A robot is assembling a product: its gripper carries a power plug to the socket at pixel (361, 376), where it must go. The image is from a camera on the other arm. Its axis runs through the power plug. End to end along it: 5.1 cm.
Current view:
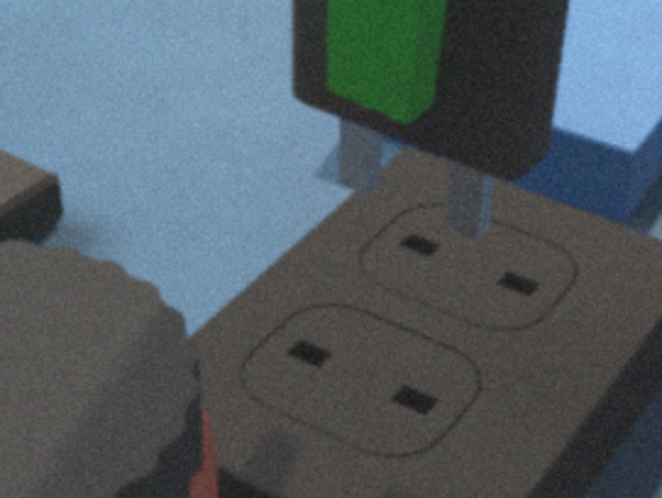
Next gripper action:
Shift the power plug 7.2 mm to the left and 14.8 mm nearer to the camera. Then push it straight in.
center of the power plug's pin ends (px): (412, 207)
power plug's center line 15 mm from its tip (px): (417, 133)
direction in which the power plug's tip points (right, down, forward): [-0.05, 0.76, 0.65]
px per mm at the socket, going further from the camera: 3.8
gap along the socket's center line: 26.5 mm
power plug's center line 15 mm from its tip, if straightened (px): (417, 133)
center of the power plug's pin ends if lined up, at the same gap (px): (366, 257)
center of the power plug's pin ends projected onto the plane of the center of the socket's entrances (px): (404, 325)
